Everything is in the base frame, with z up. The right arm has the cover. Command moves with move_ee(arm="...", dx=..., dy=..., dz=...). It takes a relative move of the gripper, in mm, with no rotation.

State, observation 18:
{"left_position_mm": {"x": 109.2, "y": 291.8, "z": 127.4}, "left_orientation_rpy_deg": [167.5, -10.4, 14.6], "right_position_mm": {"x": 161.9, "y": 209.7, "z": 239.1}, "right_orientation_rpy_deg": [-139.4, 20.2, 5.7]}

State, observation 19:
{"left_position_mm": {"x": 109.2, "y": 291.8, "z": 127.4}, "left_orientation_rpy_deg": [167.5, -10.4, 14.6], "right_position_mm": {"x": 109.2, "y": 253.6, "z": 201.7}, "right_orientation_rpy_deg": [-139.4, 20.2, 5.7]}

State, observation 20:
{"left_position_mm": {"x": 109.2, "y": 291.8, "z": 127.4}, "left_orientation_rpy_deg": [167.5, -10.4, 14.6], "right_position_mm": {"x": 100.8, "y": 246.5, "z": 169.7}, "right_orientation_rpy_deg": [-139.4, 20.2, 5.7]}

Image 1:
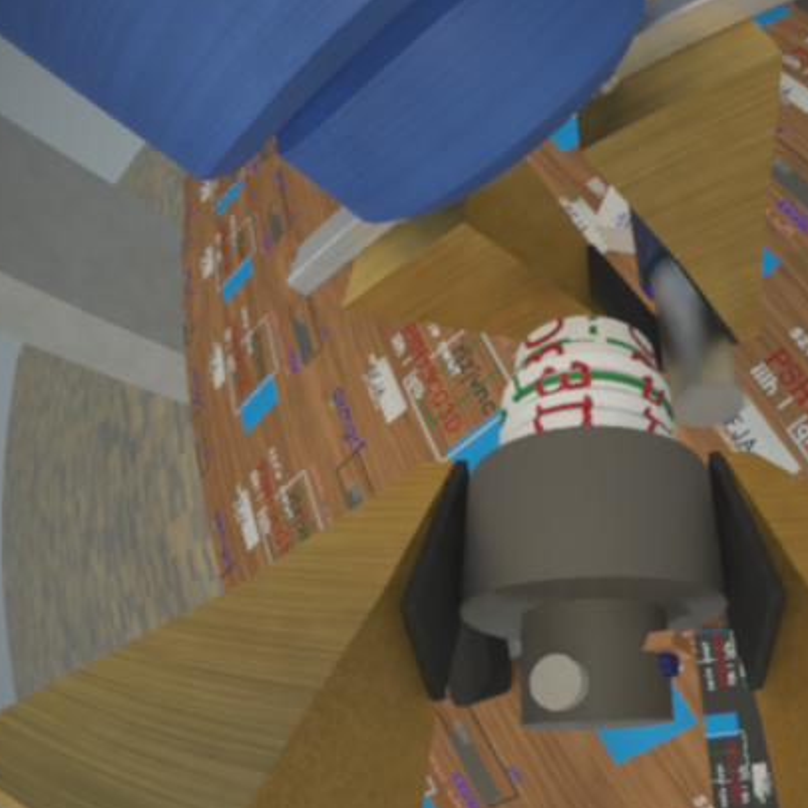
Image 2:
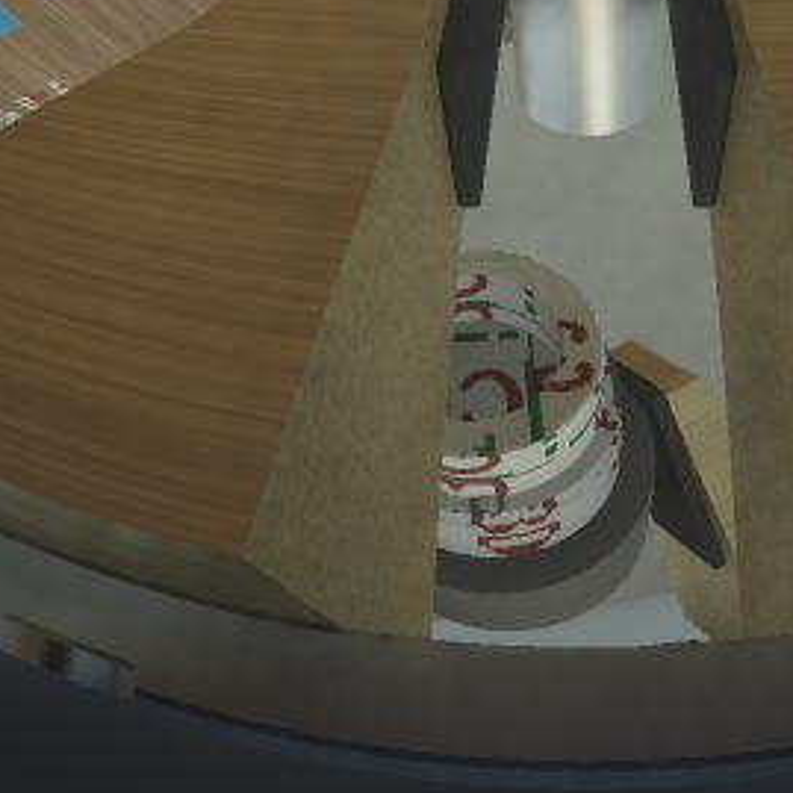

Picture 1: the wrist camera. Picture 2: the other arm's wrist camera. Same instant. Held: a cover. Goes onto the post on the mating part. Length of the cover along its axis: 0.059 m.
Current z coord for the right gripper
169.7 mm
